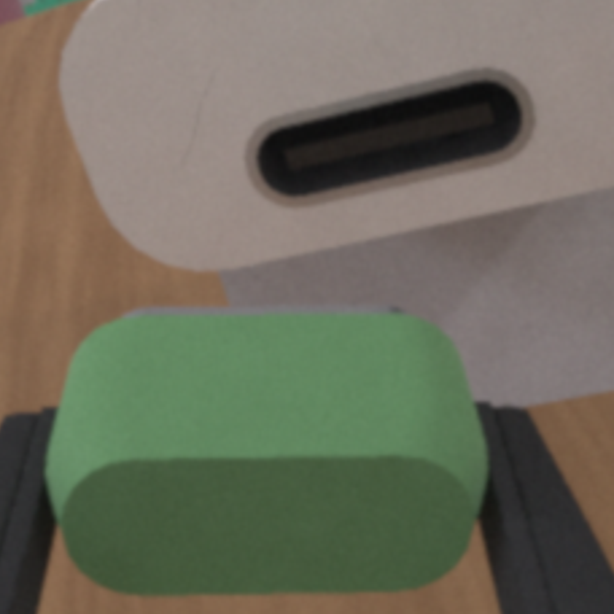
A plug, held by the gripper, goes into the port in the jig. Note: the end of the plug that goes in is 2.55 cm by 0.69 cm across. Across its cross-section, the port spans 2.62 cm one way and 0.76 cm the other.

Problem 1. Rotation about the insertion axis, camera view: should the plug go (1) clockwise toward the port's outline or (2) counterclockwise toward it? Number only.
2

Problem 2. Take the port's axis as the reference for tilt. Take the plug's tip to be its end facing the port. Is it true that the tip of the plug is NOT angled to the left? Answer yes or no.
no

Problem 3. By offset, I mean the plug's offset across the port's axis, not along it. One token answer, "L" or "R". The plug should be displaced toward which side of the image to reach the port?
R

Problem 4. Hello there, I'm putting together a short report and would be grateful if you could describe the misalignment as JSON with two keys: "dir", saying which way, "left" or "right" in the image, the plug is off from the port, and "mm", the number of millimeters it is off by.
{"dir": "left", "mm": 7.0}

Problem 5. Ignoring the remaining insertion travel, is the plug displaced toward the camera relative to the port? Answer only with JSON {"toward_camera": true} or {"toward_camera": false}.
{"toward_camera": false}

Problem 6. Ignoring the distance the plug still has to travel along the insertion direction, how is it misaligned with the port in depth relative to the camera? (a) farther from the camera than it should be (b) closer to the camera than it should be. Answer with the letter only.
a

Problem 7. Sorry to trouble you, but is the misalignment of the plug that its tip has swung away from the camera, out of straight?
Yes

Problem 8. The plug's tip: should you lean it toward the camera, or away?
toward
